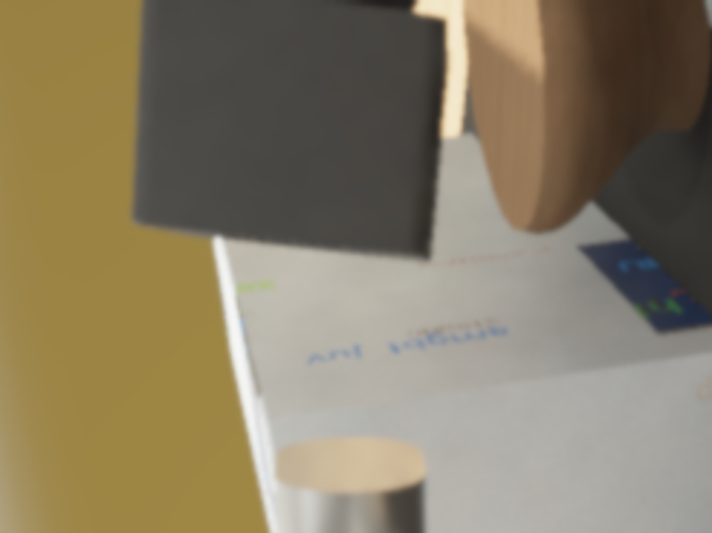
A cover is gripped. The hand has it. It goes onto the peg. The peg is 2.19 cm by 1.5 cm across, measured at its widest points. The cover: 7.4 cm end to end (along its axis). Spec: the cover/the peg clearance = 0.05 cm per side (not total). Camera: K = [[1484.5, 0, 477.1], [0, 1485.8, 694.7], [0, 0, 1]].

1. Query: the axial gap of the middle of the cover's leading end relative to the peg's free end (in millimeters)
20.8 mm

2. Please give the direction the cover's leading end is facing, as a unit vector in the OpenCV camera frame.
[-0.11, 0.96, 0.26]

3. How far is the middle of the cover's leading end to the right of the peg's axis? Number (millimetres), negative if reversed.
-4.4

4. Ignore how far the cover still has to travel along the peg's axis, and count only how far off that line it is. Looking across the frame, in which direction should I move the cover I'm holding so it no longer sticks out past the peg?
To the right.

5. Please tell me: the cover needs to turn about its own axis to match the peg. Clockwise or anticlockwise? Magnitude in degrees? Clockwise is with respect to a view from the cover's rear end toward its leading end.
Anticlockwise, 5°

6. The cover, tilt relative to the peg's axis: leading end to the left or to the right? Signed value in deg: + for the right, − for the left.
-7

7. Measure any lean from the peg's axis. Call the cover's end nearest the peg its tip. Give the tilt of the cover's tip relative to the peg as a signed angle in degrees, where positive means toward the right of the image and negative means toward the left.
-7°

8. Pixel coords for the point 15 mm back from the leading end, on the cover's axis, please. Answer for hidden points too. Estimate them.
[308, 77]

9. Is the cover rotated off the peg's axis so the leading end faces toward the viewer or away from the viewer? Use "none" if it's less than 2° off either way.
Toward

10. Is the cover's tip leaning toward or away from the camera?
It's leaning toward the camera.

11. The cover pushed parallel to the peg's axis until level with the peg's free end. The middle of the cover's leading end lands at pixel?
[305, 459]

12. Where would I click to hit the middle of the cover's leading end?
[296, 245]
